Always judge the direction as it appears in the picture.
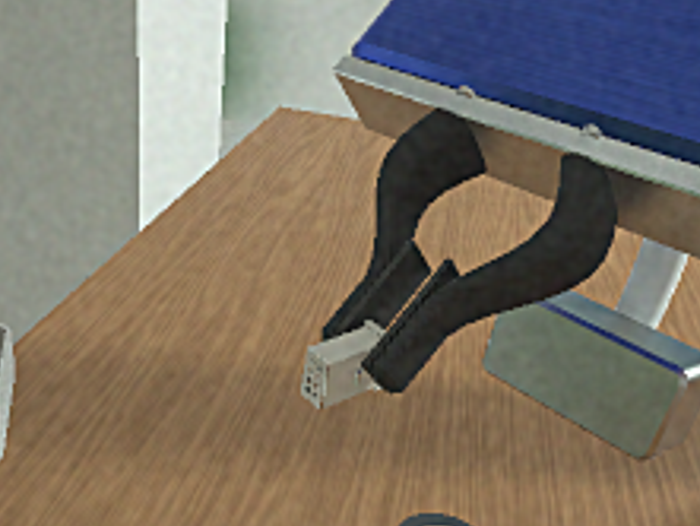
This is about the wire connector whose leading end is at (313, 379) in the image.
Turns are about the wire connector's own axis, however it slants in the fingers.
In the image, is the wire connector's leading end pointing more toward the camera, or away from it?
Toward

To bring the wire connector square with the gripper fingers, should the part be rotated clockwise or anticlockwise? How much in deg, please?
Anticlockwise, 5.0°
